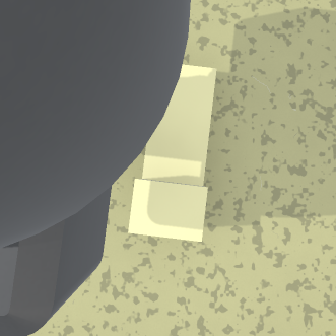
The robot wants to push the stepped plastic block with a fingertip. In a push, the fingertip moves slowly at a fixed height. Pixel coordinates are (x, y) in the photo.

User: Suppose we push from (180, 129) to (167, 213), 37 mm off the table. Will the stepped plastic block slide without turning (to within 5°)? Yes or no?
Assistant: Yes
